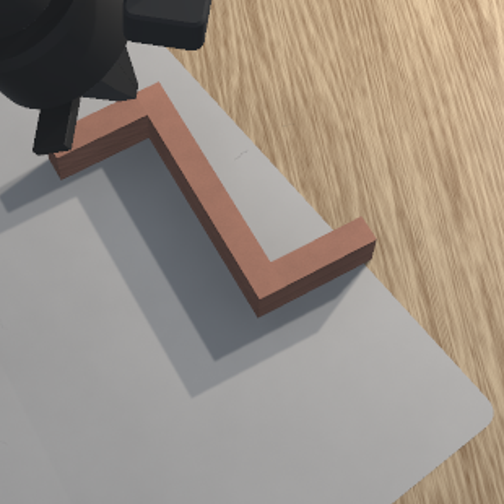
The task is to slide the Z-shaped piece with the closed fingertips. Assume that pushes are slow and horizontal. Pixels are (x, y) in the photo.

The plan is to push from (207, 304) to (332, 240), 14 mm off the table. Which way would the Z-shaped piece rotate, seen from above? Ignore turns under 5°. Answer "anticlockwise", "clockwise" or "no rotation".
anticlockwise
